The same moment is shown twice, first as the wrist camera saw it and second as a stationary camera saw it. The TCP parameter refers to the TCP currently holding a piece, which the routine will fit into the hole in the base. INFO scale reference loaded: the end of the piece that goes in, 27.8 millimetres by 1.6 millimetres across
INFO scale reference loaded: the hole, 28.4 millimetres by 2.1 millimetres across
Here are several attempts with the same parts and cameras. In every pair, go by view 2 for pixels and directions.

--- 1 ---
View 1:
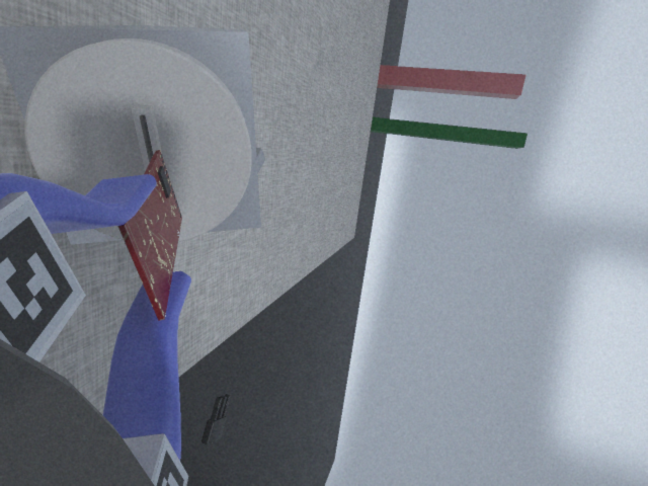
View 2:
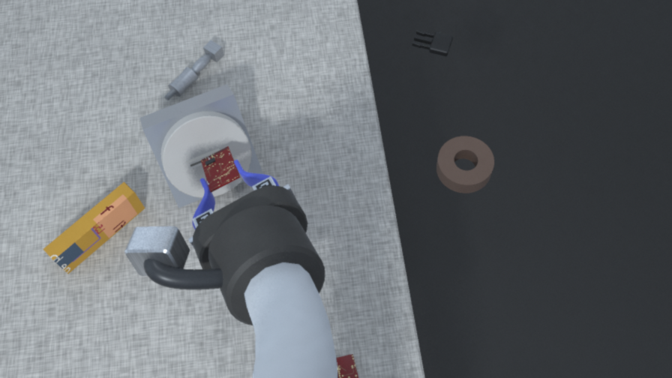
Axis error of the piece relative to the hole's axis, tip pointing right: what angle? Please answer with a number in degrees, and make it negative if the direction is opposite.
2

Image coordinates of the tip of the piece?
(214, 153)

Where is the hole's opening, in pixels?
(204, 160)

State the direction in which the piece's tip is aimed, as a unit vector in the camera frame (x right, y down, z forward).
[-0.28, -0.44, 0.86]

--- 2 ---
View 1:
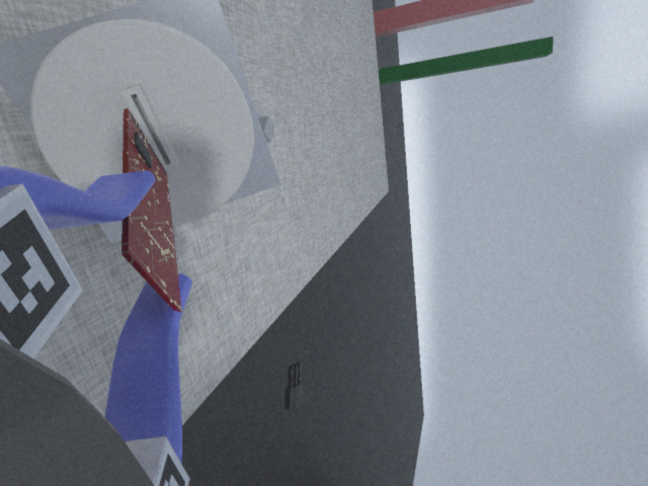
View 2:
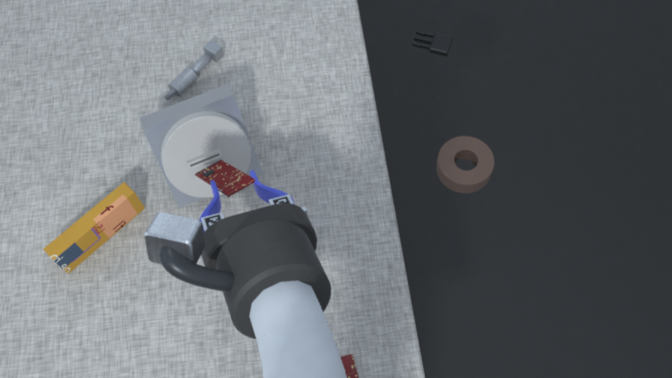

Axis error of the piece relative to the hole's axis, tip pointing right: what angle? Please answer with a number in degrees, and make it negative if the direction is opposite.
-17

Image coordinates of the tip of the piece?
(207, 167)

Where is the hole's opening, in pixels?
(204, 160)

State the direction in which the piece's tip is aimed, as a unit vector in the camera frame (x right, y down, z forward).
[-0.58, -0.29, 0.76]

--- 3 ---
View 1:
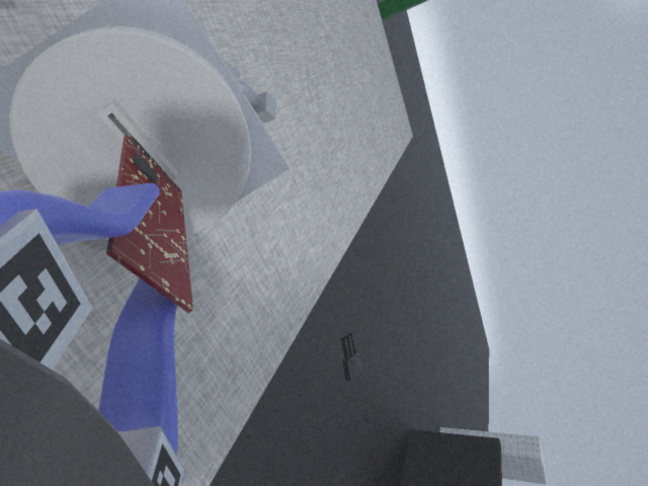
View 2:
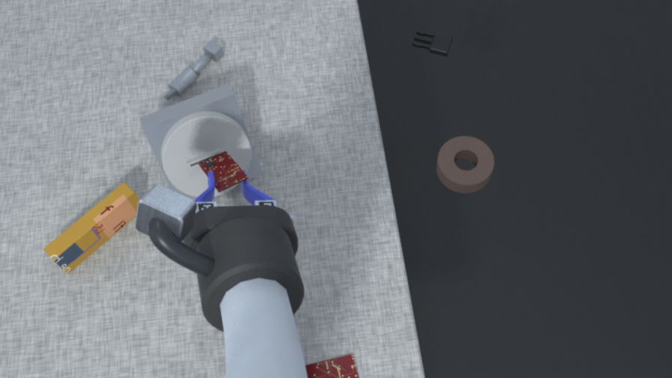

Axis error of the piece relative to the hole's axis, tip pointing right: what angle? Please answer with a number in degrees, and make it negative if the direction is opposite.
-6

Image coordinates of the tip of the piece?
(212, 157)

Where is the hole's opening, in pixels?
(204, 160)

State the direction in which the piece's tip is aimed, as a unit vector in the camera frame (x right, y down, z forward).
[-0.42, -0.39, 0.82]
